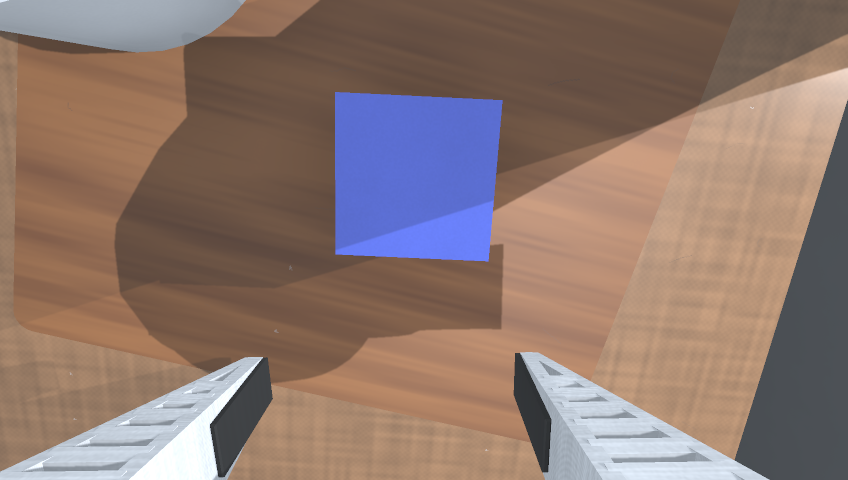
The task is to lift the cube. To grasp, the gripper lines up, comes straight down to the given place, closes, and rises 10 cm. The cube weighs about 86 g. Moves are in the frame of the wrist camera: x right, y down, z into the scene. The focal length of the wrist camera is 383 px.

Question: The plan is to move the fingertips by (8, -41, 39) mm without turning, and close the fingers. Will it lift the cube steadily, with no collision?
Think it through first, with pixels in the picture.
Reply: Open fingertips: (334, 230) and (511, 226)
Their height above the table: 16 mm
Way in: clear.
The fingers overlap it by 30 mm from their tips.
Width at the pads: 45 mm
Once gripped, the pads press on it head-on.
Weight: about 86 g
Center of mass: (416, 176), 21 mm horizontally from the middle of where it's gripped
The pads can hold that.
Answer: Yes

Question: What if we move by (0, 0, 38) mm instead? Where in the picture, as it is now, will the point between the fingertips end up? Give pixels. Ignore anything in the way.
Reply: (400, 339)

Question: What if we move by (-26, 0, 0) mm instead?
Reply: (297, 375)
